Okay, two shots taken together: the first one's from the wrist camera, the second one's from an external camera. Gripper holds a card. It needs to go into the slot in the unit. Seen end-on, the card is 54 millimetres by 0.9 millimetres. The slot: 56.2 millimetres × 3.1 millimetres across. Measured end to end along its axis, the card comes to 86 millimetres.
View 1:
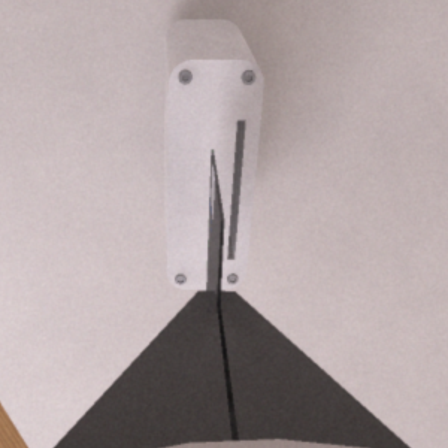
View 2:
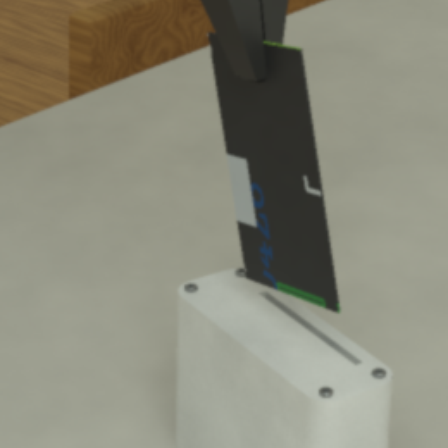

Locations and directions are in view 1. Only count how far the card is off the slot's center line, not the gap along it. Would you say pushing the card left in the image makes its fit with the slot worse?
Yes
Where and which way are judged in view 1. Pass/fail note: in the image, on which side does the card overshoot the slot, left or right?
Left
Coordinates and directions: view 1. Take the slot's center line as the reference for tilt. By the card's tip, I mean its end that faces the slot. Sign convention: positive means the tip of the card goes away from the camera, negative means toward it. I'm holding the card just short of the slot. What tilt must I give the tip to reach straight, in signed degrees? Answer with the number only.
-13
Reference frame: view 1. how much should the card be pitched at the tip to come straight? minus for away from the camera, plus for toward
+13°
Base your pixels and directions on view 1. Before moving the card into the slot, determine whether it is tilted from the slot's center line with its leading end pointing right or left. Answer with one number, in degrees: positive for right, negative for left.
1
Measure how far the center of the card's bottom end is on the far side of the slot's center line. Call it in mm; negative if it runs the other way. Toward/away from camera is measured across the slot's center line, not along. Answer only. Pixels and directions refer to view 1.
1.7
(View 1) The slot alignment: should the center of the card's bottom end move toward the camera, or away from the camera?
Toward
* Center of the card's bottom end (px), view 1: (209, 227)
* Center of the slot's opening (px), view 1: (235, 194)
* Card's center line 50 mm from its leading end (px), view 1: (213, 279)
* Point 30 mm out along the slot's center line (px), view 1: (246, 235)
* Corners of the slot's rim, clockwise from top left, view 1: (237, 120), (246, 120), (234, 259), (227, 259)
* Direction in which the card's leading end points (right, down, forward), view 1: [0.02, -0.37, 0.93]
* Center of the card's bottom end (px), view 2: (291, 295)
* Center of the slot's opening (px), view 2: (309, 326)
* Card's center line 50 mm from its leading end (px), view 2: (269, 148)
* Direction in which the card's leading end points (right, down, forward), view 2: [0.13, 0.98, 0.17]
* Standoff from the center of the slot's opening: 16.9 mm
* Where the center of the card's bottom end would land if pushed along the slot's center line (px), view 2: (289, 341)
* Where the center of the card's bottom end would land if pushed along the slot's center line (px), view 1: (206, 205)
